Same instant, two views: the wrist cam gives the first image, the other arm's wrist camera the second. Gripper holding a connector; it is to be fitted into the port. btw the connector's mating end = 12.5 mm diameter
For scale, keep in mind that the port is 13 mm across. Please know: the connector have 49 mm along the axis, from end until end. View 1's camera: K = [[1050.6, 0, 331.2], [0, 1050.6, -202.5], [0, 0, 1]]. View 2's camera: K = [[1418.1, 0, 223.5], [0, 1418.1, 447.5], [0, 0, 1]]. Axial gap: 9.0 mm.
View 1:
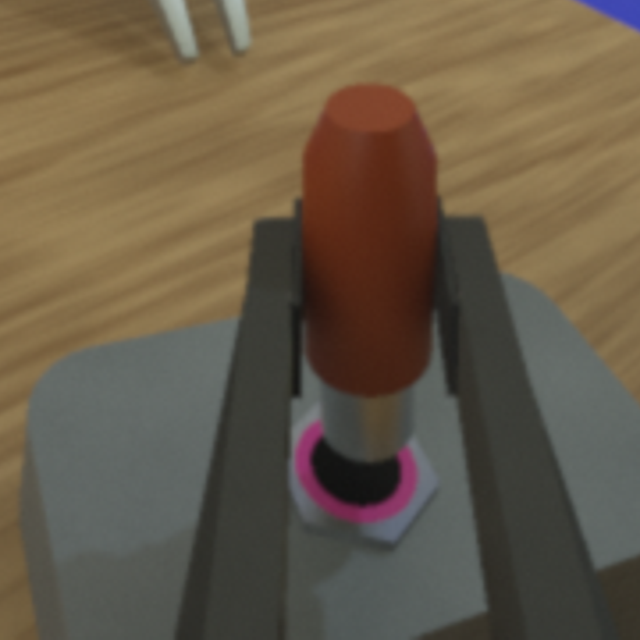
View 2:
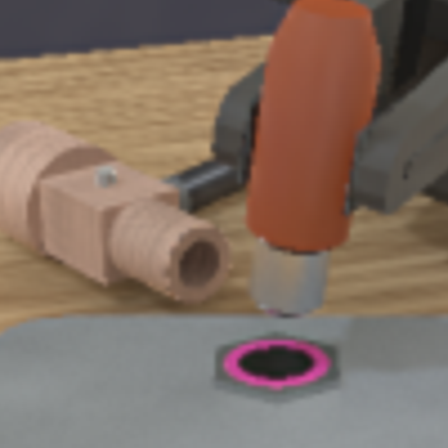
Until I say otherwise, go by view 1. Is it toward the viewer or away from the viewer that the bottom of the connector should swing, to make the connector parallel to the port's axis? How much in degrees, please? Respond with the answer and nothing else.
1.8 degrees toward

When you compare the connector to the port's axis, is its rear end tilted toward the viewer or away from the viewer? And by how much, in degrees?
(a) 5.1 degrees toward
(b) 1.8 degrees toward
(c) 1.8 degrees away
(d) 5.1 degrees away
b

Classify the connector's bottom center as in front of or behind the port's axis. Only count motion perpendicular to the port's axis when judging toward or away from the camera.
in front

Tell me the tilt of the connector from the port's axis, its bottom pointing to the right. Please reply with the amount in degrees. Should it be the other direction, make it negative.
8.5

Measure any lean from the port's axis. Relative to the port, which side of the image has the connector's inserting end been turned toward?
Right

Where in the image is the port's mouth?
[356, 464]

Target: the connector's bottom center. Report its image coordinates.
[367, 431]

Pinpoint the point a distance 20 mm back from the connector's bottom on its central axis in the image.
[368, 306]

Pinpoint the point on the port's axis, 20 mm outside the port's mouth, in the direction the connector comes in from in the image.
[379, 346]

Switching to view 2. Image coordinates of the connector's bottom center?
[284, 305]

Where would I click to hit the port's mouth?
[276, 362]

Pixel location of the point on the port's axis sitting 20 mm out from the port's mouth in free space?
[276, 249]

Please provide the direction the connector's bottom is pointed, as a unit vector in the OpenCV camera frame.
[-0.12, 0.83, 0.55]

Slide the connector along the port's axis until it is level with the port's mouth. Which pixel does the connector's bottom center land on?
[284, 354]

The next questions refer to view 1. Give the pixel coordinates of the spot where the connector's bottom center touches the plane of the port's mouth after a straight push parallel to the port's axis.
[357, 485]
